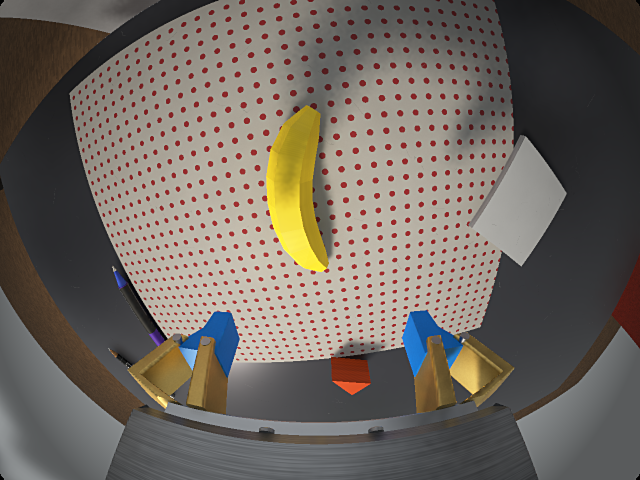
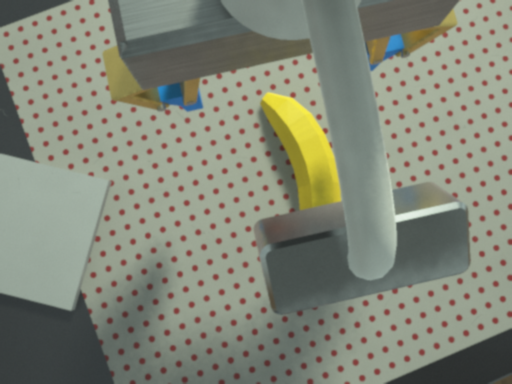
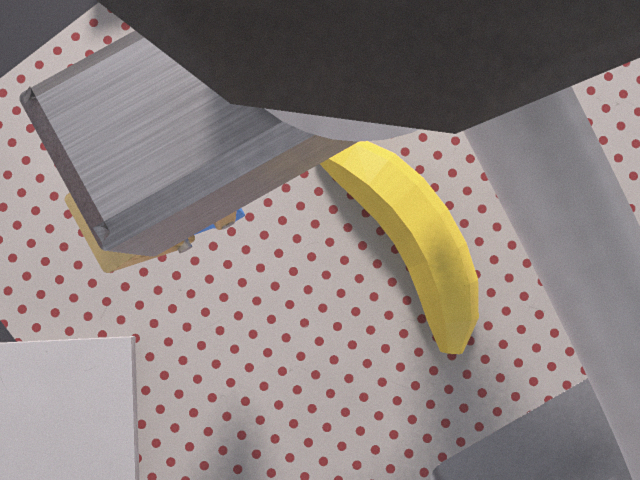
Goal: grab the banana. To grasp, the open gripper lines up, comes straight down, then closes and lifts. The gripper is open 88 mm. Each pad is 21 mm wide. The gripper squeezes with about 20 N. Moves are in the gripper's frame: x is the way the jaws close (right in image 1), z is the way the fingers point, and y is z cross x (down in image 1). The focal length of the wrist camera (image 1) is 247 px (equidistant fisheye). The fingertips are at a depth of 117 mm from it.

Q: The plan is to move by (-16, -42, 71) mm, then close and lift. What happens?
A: It's held firmly, and lifts cleanly.

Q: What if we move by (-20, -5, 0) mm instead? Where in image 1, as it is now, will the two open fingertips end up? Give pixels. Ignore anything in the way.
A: (199, 317) and (370, 322)

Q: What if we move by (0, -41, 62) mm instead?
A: (251, 209) and (388, 208)

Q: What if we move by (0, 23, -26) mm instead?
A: (235, 390) and (407, 389)

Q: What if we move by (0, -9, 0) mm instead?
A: (232, 315) and (409, 314)

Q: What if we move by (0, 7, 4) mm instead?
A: (241, 329) and (402, 329)

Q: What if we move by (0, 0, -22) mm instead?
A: (224, 360) and (417, 359)

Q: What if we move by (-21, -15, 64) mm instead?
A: (229, 243) and (354, 243)

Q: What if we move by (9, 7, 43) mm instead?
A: (267, 288) and (398, 286)
